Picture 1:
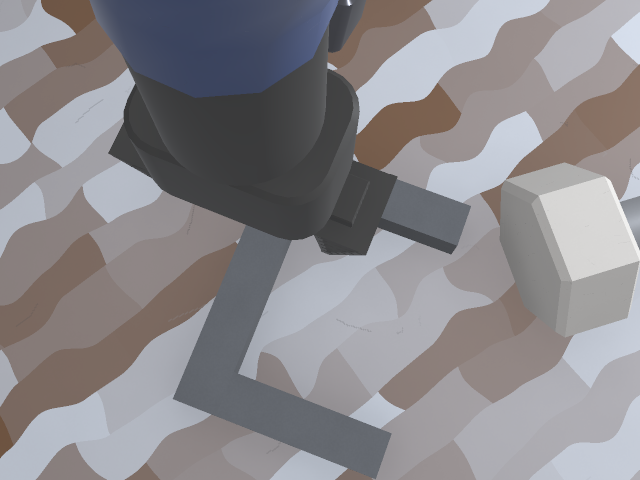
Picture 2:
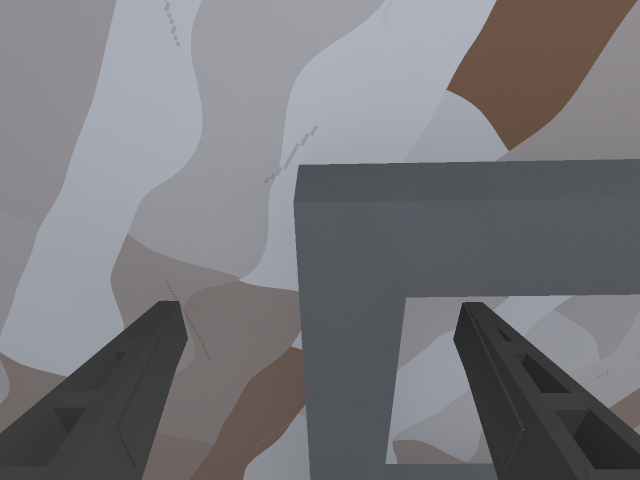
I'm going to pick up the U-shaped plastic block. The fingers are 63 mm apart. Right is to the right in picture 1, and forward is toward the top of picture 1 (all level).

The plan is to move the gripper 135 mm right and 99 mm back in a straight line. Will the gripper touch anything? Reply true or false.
true
